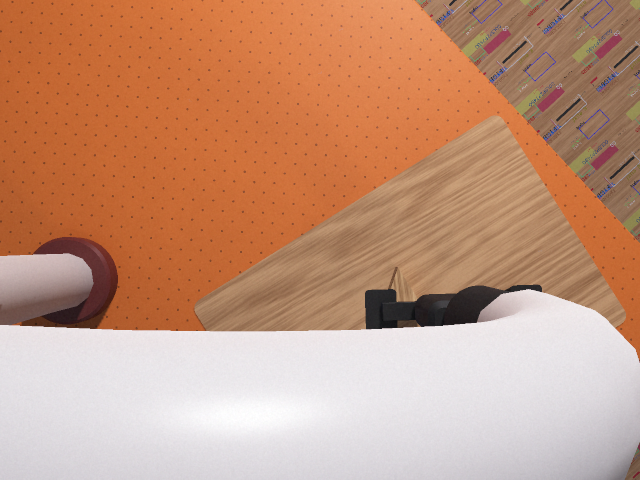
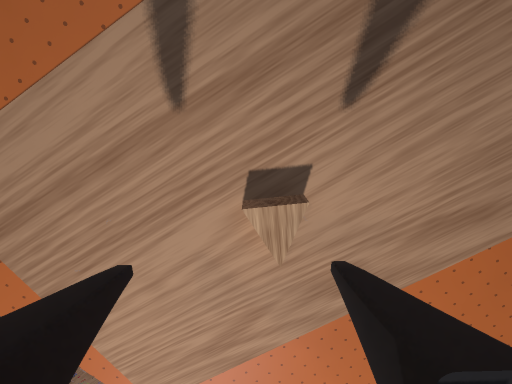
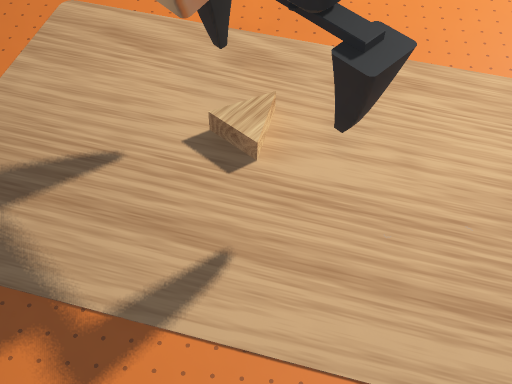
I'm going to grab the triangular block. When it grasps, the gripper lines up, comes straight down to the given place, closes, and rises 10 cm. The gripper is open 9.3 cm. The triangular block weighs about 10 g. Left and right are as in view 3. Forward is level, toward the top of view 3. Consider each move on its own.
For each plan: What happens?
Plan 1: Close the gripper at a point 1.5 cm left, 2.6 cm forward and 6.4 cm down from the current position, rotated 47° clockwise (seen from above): A finger hits the table on the way in.
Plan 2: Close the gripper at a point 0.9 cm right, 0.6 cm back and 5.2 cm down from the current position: A finger hits the triangular block on the way in.
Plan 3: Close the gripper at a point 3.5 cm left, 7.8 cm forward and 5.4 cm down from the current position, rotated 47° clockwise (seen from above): A finger hits the triangular block on the way in.
